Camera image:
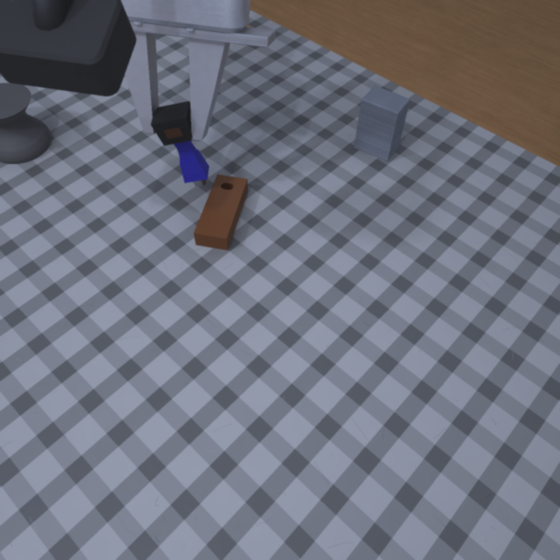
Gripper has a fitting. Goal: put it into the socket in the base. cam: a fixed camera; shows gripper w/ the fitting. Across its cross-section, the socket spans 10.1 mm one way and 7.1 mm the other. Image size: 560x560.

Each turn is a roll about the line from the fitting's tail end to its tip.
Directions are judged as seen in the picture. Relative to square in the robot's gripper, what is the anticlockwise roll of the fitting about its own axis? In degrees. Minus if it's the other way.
12.4

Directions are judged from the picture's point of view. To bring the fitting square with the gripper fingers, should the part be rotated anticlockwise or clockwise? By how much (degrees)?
clockwise, 12.4°

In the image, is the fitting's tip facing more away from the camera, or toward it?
away
